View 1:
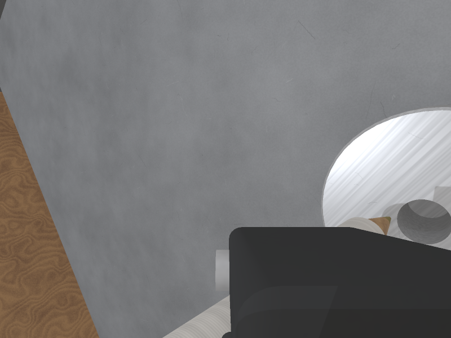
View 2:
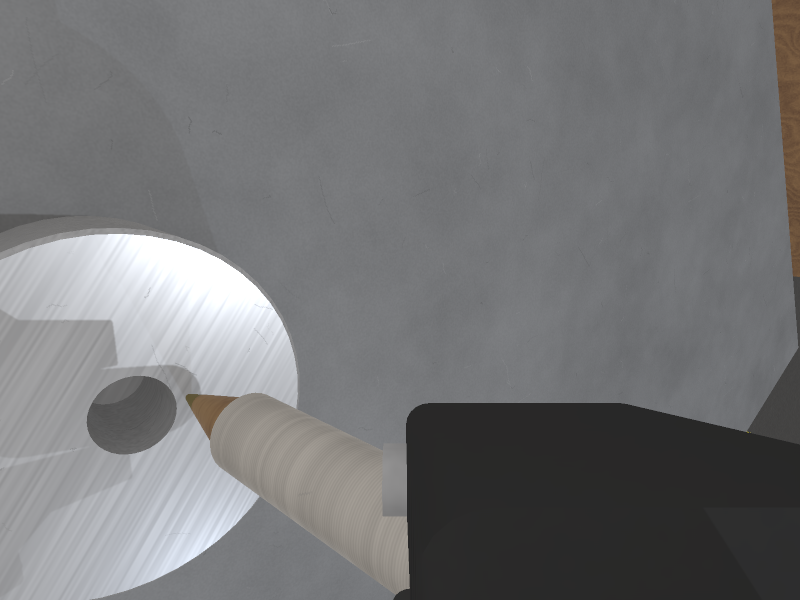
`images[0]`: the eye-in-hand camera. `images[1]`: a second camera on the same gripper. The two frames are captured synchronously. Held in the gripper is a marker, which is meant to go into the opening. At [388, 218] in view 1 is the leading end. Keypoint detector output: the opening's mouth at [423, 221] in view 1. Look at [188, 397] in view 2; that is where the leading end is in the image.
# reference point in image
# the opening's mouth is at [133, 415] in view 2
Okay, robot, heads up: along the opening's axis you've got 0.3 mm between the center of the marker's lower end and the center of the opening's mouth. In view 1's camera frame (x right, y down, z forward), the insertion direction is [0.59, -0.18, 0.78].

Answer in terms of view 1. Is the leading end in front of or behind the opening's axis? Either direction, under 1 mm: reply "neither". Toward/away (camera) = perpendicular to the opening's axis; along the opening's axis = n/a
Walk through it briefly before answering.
View 1: leading end at [388, 218], opening at [423, 221]
View 2: leading end at [188, 397], opening at [133, 415]
Let g be the gap along the axis, d the offset away from view 1's camera, and s the offset to the right in view 1
s ≈ -10.8 mm
In view 1 it looks 2.0 mm out along the axis: 0.33 g + 0.94 d + 0.11 s = 2.0
In view 2 it looks 2.3 mm out along the axis: 0.41 g - 0.79 d - 0.45 s = 2.3
Solving: g = 0.2 mm, d = 3.3 mm
Answer: behind
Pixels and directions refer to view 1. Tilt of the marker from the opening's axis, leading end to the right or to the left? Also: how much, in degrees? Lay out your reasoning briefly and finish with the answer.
Leading end at [388, 218]
10 mm back along its center line: [379, 226]
If it were straight, that would be at [384, 226]
The difference has a component of 5.0 px to the left
At about 3.11 px/mm, that's 5.0 / 3.11 = 1.6 mm
Its rear end leans asin(1.6 / 10) = 9° that way, so its leading end points to the right
Answer: 9° right
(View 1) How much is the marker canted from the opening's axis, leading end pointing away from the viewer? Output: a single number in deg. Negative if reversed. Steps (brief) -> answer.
Leading end at [388, 218]
10 mm back along its center line: [379, 226]
If it were straight, that would be at [384, 226]
The difference has a component of 1.1 px away from the viewer
At about 2.52 px/mm, that's 1.1 / 2.52 = 0.4 mm
Its rear end leans asin(0.4 / 10) = 2° that way, so its leading end points toward the viewer
Answer: -2
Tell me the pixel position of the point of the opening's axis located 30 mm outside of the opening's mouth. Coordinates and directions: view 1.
[415, 255]
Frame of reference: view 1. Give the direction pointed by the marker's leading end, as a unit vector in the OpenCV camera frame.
[0.72, -0.17, 0.67]
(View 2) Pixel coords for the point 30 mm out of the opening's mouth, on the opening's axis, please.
[170, 479]
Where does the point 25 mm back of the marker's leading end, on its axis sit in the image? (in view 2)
[248, 432]
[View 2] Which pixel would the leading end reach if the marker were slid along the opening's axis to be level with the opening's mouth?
[188, 396]
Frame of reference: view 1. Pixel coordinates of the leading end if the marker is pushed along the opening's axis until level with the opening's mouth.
[389, 218]
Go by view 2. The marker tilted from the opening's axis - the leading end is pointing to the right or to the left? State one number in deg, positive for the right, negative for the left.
-10
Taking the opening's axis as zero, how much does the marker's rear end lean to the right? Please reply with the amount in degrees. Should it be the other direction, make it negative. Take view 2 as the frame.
10
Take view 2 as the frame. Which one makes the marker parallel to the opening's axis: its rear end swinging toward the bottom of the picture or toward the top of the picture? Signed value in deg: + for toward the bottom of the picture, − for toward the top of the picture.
1
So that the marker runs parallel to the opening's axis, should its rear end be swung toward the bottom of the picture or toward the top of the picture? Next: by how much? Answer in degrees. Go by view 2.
1° down
